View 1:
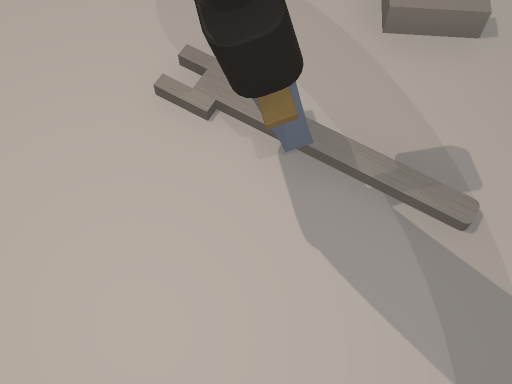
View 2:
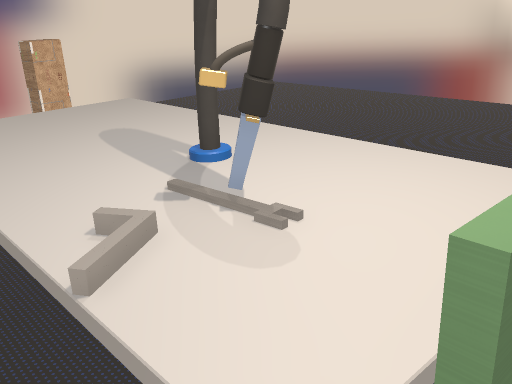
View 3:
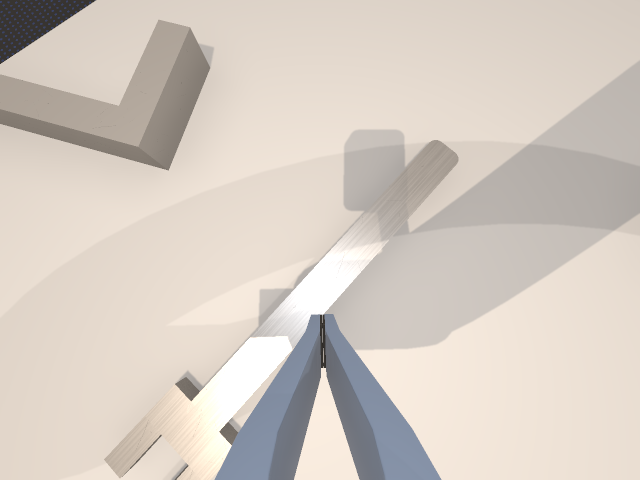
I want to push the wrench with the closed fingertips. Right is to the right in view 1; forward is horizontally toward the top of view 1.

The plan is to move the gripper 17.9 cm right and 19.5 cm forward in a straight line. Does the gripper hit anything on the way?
Yes.
